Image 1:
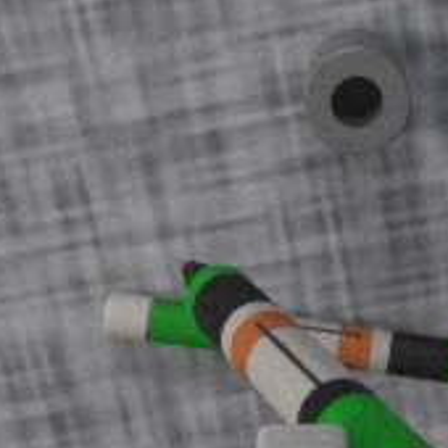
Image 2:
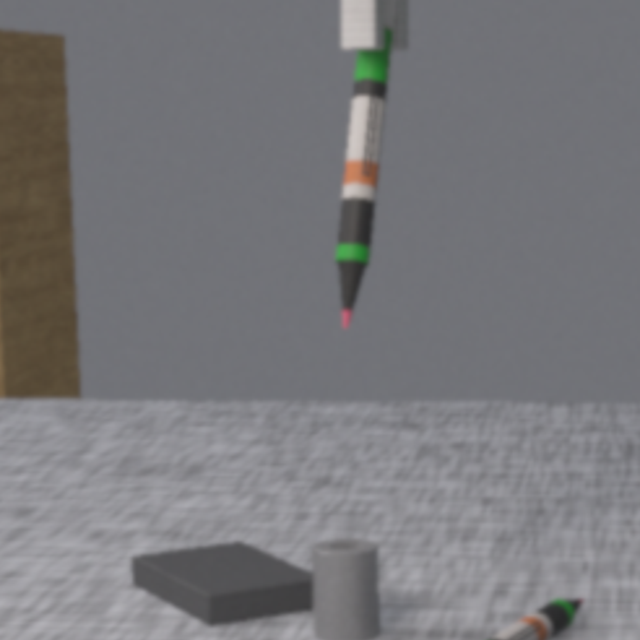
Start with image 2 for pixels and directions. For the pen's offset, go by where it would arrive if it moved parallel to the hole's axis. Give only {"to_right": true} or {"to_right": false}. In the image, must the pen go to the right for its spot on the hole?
{"to_right": false}
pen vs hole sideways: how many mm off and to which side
1.5 mm, right
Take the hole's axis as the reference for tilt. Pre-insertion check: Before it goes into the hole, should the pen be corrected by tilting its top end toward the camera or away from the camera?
Its top end should be tilted 19° toward the camera.
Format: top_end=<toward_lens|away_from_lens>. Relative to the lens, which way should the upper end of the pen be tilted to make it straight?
top_end=toward_lens
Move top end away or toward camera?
toward
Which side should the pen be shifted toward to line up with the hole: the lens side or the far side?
the far side
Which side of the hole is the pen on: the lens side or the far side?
the lens side
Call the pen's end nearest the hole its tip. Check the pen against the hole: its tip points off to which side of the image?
Left
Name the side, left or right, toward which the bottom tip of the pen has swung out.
left
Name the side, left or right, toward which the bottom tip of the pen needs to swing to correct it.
right
